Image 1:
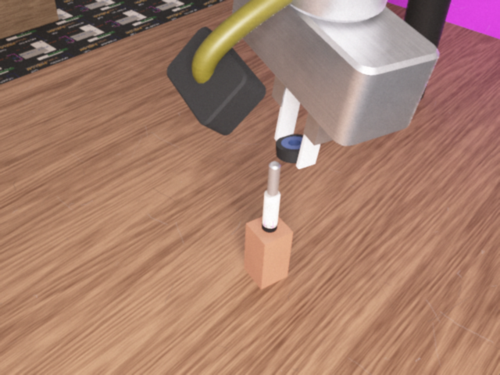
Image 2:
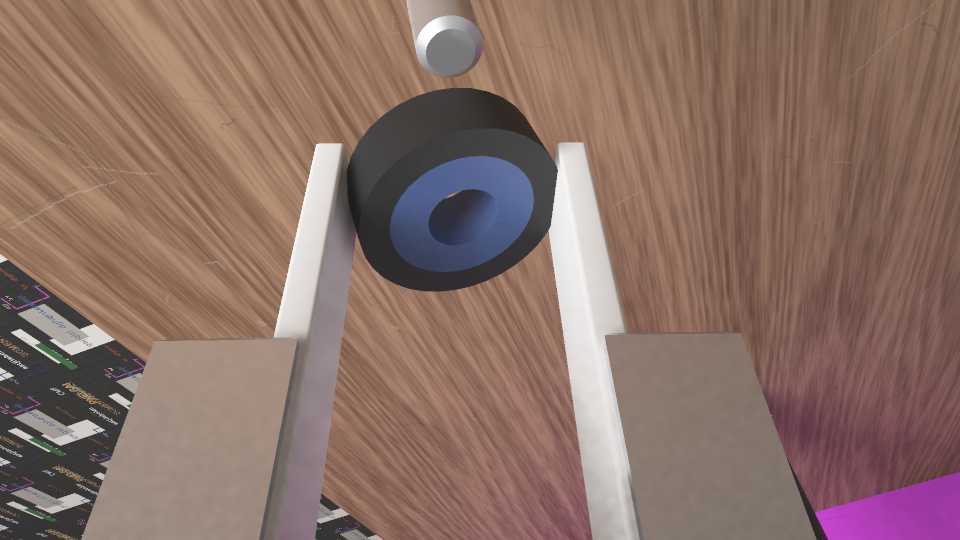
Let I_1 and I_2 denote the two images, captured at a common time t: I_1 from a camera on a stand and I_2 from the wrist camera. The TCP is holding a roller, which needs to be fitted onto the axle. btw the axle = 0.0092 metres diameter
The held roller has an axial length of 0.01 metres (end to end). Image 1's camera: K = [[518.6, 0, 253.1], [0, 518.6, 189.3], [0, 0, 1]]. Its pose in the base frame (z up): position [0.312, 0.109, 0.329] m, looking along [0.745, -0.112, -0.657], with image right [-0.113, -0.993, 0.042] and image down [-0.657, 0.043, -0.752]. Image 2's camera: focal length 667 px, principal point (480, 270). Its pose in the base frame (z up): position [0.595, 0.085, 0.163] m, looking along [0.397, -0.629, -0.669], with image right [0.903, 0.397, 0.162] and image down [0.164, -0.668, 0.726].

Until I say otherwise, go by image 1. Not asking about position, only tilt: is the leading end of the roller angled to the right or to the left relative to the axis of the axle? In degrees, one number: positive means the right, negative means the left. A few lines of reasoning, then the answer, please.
Leading end at (294, 154)
10 mm back along its center line: (294, 143)
If it were straight, that would be at (295, 144)
The difference has a component of 1.3 px to the left
At about 1.31 px/mm, that's 1.3 / 1.31 = 1.0 mm
Its tail end leans asin(1.0 / 10) = 6° that way, so its leading end points to the right
Answer: 6
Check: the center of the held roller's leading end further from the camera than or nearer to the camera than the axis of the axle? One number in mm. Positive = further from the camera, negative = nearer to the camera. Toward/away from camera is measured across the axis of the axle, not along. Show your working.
Image 1: leading end at (294, 154), axle at (274, 164)
Image 2: leading end at (442, 172), axle at (450, 52)
Let g be the gap along the axis, d the offset away from image 1's camera, and s the offset to the right in image 1
s ≈ 14.3 mm
In image 1 it looks 8.7 mm out along the axis: 0.79 g + 0.62 d - 0.01 s = 8.7
In image 2 it looks -5.6 mm across the axis (right is positive): 0.67 d - 0.74 s = -5.6
Solving: g = 5.4 mm, d = 7.4 mm
Answer: 7.4
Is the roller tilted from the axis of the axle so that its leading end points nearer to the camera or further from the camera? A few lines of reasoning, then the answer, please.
If it were straight, the roller would be seen about 53° from end-on
It's seen about 60° from end-on
Its tail end leans 60 - 53 = 7° further from the camera, so its leading end points nearer to the camera
Answer: nearer
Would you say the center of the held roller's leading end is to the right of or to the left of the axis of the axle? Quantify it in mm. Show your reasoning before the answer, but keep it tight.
Leading end at (294, 154), axle at (274, 164)
Gap along the axis ≈ 5.5 mm
Pushed straight on, it lands at (293, 160)
Its miss has a component of 18.4 px to the right
Scale that way ≈ 1.29 px/mm
Offset = 18.4 / 1.29 = 14.3 mm
Answer: 14.3 mm right
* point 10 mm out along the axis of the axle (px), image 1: (275, 153)
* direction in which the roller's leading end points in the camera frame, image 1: [0.04, 0.83, 0.55]
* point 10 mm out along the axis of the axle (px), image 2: (461, 93)
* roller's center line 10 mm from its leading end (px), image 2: (463, 216)
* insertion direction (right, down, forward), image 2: [-0.16, -0.73, 0.67]
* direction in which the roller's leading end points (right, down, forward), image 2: [-0.31, -0.70, 0.65]
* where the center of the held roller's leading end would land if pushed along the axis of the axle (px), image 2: (438, 150)
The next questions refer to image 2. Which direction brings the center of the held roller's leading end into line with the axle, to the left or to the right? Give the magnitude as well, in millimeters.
4.8 mm right
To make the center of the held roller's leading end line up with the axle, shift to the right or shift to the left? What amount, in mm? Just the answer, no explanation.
4.8 mm right
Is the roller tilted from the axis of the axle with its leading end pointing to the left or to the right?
left
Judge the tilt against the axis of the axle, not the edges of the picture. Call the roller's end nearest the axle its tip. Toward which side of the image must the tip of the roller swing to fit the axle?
Right
